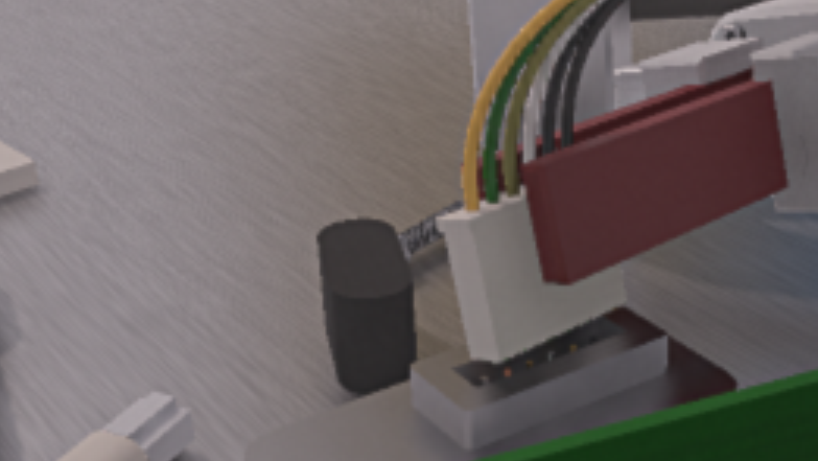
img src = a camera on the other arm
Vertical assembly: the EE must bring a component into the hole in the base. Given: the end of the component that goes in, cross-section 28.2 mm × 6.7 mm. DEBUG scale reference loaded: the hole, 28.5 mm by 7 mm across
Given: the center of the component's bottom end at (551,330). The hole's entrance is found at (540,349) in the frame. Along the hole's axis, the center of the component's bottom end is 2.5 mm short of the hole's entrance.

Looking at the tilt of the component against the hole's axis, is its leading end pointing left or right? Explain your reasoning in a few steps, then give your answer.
Leading end at (551,330)
20 mm back along its center line: (526,207)
If it were straight, that would be at (549,214)
The difference has a component of 22.5 px left
At about 6.61 px/mm, that's 22.5 / 6.61 = 3.4 mm
Its rear end leans asin(3.4 / 20) = 10° that way, so its leading end points right
So: Right

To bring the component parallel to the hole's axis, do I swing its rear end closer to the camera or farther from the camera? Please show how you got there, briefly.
If it were straight, the component would be seen about 60° from end-on
It's seen about 74° from end-on
Its rear end leans 74 - 60 = 14° farther from the camera, so its leading end points closer to the camera
So: Closer

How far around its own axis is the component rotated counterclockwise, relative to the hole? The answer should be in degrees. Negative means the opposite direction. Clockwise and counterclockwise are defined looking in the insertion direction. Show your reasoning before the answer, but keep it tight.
Across its leading end, its midline runs from (485,361) to (612,302)
Matched to the hole, that would run from (475,359) to (622,303)
So it's rolled about 10° counterclockwise
So: 10

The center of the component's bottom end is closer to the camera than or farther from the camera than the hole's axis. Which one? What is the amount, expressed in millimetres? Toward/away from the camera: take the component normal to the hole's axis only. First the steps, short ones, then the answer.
Leading end at (551,330), hole at (540,349)
Gap along the axis ≈ 2.5 mm
Pushed straight in, it lands at (551,344)
Its miss has a component of 4.6 px farther from the camera
Scale that way ≈ 3.22 px/mm
Offset = 4.6 / 3.22 = 1.4 mm
So: Farther, 1.4 mm

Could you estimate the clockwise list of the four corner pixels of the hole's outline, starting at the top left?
(451,368), (599,314), (626,331), (476,388)

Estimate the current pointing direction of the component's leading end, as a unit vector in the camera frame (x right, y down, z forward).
[0.20, 0.95, 0.23]
